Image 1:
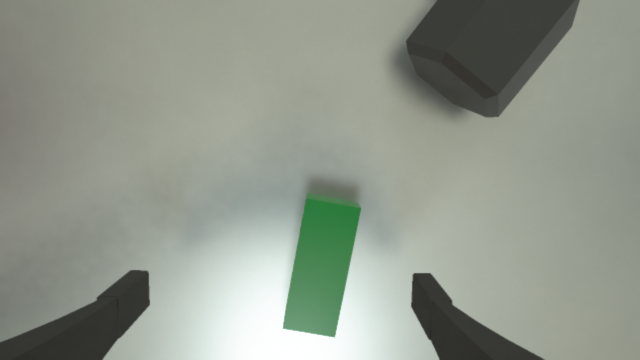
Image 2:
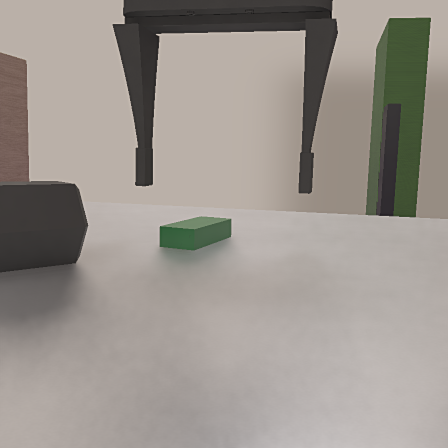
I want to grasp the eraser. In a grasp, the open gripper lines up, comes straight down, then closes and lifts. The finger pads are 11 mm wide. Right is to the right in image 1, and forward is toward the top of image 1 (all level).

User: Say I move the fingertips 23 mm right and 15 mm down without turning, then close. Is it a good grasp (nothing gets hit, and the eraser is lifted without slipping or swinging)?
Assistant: No
